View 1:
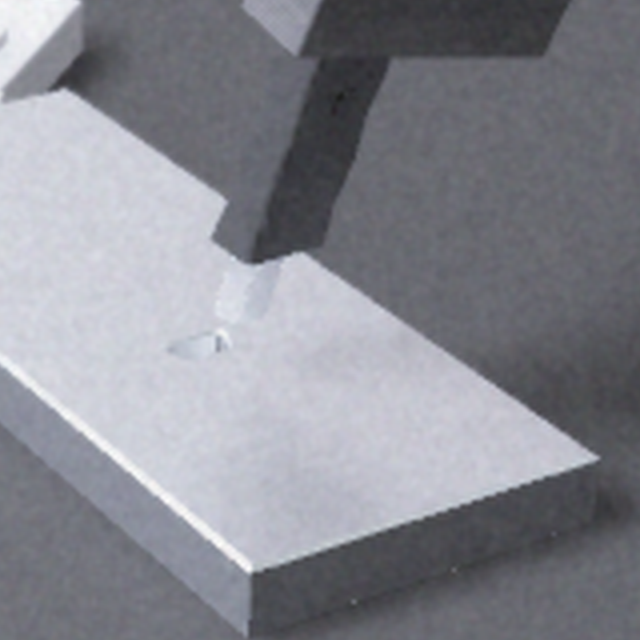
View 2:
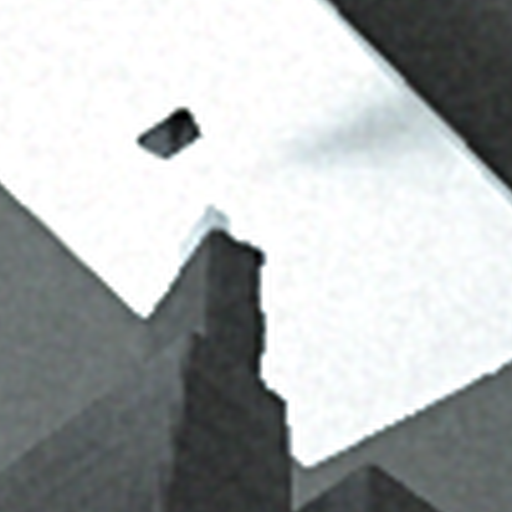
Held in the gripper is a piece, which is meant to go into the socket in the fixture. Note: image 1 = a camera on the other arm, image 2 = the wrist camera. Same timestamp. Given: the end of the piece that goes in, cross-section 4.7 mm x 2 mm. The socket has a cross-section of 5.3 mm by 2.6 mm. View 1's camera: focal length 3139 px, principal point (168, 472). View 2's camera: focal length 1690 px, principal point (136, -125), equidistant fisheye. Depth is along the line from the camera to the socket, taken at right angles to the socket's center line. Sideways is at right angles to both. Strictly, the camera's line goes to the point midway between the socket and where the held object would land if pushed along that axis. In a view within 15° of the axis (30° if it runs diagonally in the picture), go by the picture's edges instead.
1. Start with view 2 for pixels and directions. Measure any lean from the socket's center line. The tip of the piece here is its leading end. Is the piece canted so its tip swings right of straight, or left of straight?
Left

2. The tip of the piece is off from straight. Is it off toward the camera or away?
away

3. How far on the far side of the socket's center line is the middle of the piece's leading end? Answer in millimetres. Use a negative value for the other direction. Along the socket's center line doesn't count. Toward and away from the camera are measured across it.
+1.7

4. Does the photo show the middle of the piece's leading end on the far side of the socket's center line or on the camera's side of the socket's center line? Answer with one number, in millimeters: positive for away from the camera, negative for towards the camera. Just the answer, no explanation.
+1.7
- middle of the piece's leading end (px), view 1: (241, 314)
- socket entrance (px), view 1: (199, 345)
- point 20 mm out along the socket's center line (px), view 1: (205, 102)
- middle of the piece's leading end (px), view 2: (205, 228)
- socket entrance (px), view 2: (171, 136)
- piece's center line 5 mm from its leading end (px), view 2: (204, 274)
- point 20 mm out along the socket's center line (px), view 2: (69, 322)
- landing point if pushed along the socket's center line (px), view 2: (226, 186)
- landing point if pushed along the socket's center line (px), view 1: (239, 372)
